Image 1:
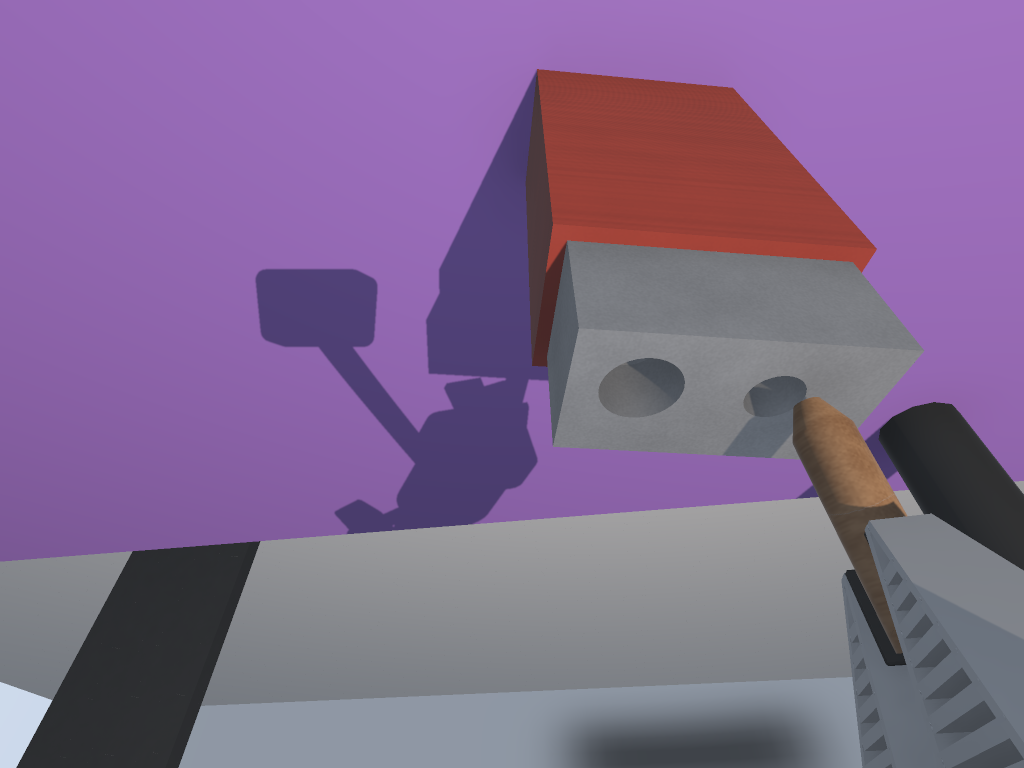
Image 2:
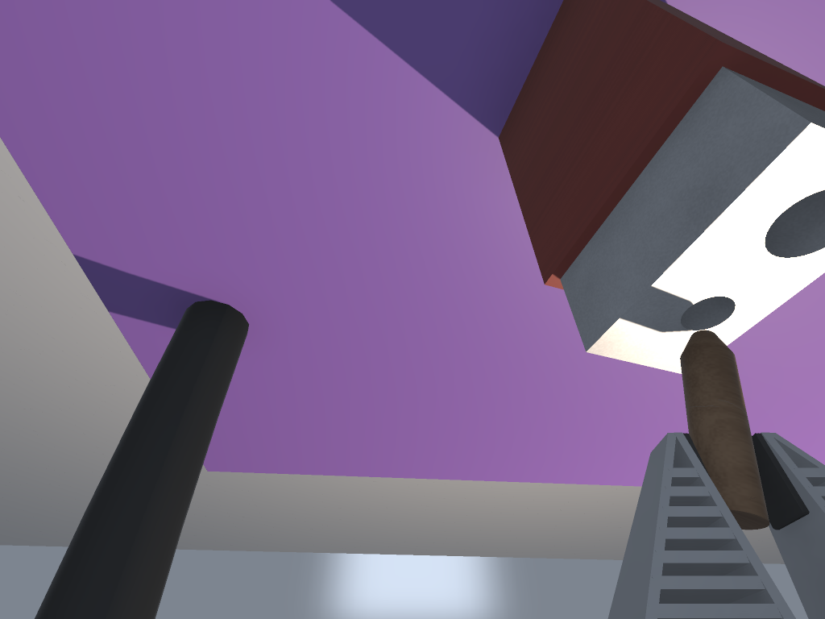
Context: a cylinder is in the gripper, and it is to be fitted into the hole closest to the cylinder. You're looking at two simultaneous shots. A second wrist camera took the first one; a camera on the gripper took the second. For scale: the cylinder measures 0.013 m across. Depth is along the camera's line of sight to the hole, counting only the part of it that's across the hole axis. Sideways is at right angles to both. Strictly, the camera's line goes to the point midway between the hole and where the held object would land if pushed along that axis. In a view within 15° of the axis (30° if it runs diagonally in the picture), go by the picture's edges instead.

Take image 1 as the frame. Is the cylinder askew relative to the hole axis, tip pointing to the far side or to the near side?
near side
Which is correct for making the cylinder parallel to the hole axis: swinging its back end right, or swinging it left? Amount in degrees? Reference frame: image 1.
left, 1 degree
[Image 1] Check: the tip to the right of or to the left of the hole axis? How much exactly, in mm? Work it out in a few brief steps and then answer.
Tip at (806, 403), hole at (774, 397)
Gap along the axis ≈ 3.4 mm
Pushed straight in, it lands at (801, 393)
Its miss has a component of 25.9 px right
Scale that way ≈ 4.67 px/mm
Offset = 25.9 / 4.67 = 5.5 mm
Answer: right, 5.5 mm
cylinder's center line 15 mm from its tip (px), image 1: (838, 463)
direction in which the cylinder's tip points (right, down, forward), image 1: [-0.18, -0.85, 0.50]
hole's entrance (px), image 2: (707, 314)
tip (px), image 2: (703, 336)
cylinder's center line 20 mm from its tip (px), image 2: (712, 396)
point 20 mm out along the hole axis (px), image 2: (744, 370)
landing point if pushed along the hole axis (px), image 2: (698, 327)
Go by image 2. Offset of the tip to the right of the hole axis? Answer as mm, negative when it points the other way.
-4.0
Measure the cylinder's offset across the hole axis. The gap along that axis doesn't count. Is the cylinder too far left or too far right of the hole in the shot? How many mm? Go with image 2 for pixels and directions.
Left, 4.0 mm
